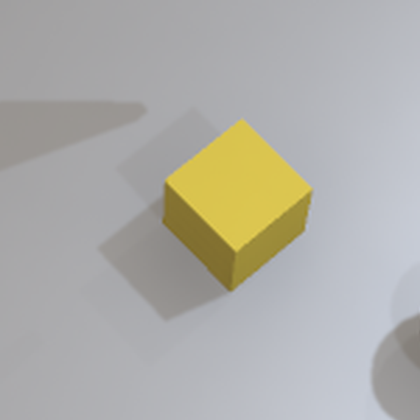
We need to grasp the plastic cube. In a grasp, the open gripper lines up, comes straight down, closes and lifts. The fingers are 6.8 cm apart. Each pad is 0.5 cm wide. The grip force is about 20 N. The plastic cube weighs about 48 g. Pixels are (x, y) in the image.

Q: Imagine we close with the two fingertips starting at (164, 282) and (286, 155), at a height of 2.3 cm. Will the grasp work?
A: Yes.
